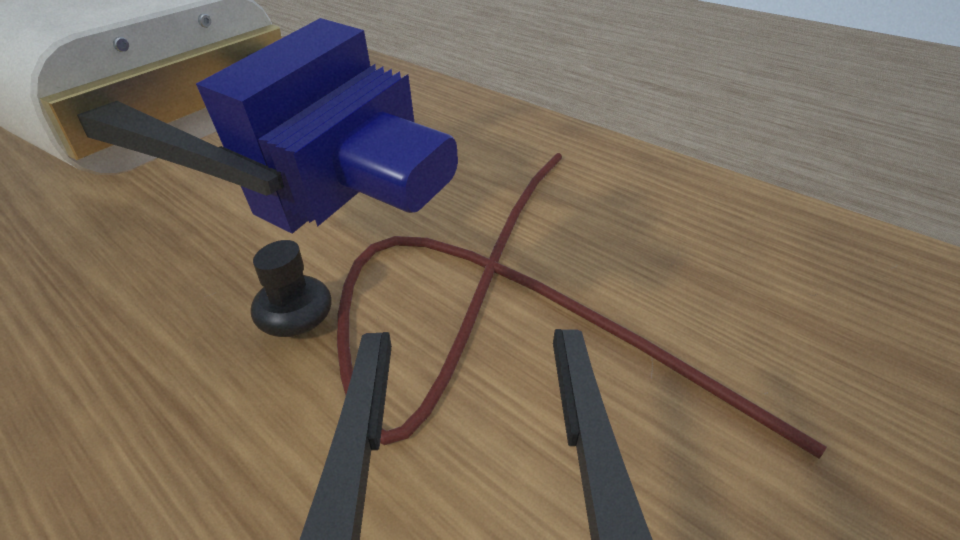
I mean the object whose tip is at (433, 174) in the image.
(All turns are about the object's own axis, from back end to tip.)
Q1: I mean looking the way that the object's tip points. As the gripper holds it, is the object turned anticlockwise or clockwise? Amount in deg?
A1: 7 degrees clockwise

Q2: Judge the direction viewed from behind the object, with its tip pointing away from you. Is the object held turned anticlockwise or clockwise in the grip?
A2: clockwise

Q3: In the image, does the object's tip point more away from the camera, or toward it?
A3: toward

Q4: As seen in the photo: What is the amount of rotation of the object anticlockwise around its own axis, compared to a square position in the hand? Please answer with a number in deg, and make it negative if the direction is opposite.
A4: +7

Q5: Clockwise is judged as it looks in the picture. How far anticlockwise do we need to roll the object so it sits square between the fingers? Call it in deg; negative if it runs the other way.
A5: -7
